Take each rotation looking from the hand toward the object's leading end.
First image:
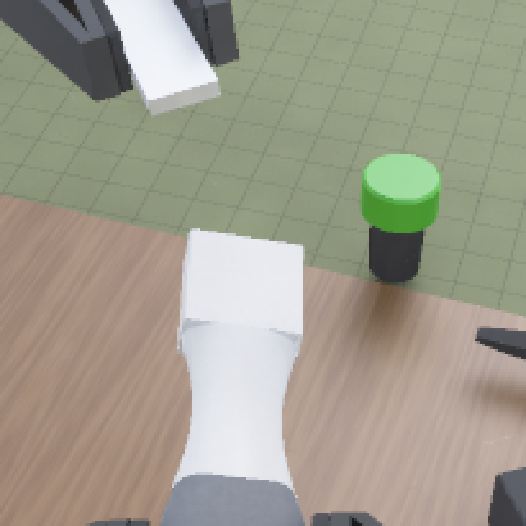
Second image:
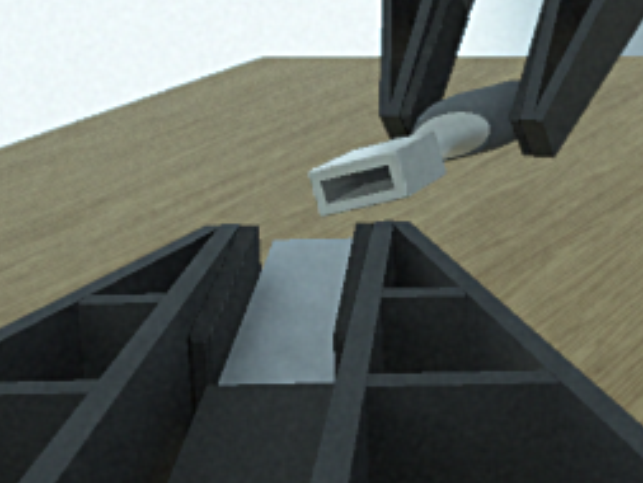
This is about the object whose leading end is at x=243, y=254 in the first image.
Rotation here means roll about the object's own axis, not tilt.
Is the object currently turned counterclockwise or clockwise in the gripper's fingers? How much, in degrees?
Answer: Clockwise, 14.9°

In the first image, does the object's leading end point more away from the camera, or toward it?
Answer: Away

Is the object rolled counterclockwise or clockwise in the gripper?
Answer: Clockwise
